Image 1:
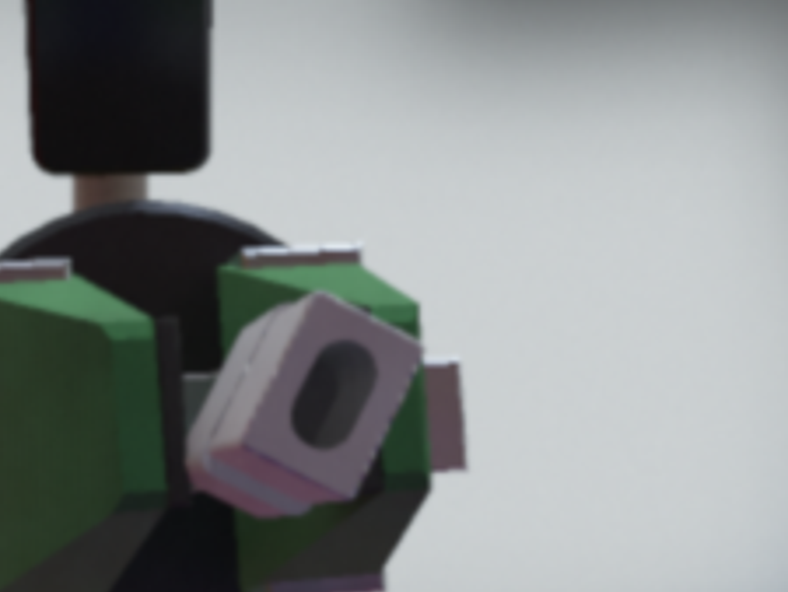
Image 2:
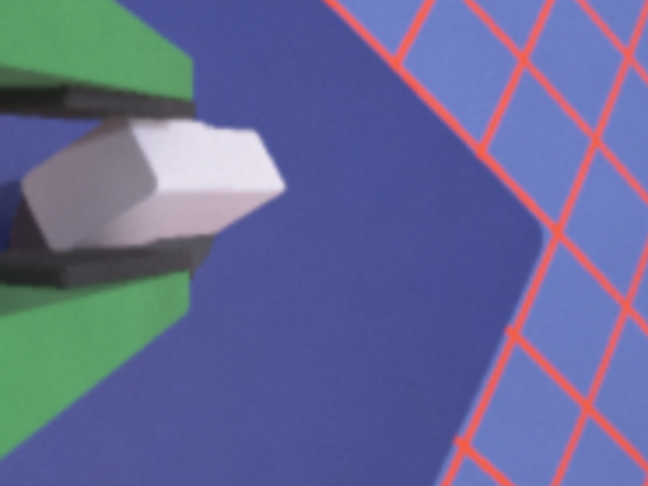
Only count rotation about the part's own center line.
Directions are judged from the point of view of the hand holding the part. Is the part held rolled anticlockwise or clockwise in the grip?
Anticlockwise

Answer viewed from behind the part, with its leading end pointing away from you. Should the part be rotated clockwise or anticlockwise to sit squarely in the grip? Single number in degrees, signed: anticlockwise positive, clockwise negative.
-31

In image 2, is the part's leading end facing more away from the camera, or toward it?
Away
